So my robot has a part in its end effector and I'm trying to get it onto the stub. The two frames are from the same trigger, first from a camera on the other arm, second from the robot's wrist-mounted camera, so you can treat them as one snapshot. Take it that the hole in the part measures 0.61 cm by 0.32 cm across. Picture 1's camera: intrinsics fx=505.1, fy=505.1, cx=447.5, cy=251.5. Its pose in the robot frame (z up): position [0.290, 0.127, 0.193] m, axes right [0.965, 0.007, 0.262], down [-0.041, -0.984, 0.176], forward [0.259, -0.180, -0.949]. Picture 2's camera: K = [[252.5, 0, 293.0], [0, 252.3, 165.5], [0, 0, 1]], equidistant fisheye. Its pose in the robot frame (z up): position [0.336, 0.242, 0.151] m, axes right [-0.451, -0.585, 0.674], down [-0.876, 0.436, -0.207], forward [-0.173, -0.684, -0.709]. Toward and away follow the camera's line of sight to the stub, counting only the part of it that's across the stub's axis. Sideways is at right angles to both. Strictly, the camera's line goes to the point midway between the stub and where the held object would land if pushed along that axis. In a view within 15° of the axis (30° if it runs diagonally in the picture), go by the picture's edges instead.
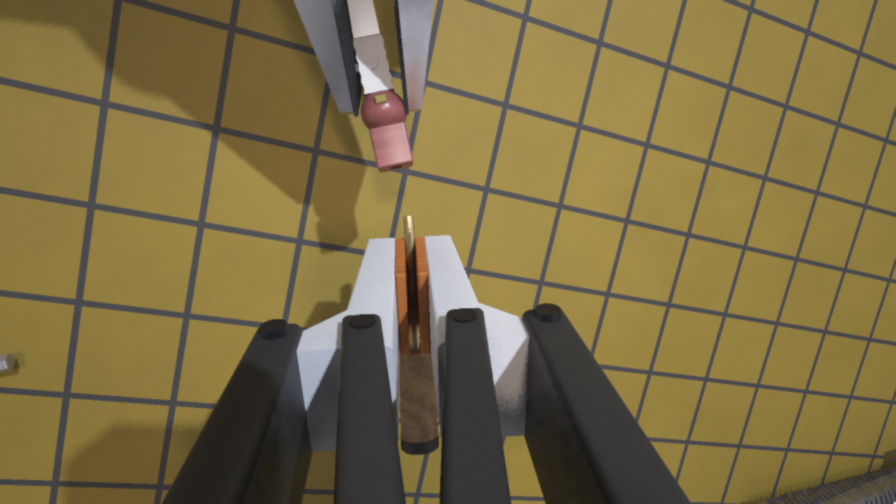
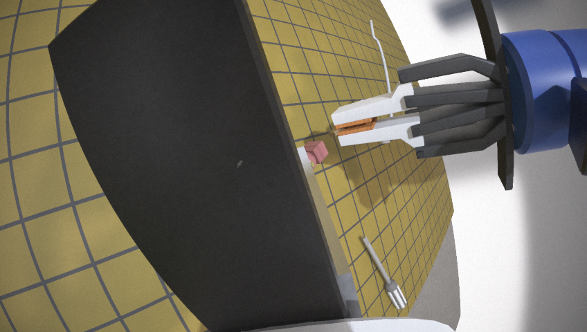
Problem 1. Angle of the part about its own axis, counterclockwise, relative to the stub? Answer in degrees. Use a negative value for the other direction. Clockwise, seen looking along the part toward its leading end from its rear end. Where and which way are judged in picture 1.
0
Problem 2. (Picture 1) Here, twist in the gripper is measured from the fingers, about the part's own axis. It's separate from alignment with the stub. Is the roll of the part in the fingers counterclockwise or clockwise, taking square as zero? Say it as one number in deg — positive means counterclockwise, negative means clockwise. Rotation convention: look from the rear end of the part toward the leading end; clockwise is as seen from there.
4
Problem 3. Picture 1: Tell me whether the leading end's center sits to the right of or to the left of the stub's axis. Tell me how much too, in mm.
Left, 3 mm
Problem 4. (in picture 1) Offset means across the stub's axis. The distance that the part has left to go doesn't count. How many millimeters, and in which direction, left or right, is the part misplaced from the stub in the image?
3 mm, left
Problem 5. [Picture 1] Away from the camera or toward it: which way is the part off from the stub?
away
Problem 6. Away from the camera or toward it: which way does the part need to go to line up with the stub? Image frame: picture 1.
toward
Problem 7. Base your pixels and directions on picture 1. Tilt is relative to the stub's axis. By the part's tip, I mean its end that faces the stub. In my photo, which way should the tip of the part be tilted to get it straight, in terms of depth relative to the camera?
Toward the camera
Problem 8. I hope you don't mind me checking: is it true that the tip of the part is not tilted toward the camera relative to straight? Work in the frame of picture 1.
Yes
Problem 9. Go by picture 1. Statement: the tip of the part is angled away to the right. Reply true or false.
true
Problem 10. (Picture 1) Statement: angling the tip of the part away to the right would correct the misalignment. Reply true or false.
false
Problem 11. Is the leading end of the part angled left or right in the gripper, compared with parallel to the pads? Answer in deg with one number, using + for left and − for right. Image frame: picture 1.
-10
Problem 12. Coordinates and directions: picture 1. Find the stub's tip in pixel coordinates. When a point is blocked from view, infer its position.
(408, 217)
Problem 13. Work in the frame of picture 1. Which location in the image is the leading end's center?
(396, 167)
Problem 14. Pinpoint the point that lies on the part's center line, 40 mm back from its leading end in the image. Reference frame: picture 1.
(362, 17)
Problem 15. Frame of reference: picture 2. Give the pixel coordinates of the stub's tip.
(331, 134)
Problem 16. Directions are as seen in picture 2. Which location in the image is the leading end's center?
(318, 147)
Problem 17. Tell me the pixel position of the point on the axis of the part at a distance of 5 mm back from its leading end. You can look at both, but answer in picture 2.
(313, 152)
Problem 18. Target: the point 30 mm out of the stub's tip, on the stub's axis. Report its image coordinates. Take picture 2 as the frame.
(300, 155)
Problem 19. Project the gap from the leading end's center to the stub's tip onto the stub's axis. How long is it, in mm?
14 mm
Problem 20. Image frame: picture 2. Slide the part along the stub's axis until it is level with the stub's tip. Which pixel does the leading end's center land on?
(331, 138)
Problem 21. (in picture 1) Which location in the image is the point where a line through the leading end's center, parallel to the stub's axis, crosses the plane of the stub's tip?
(398, 217)
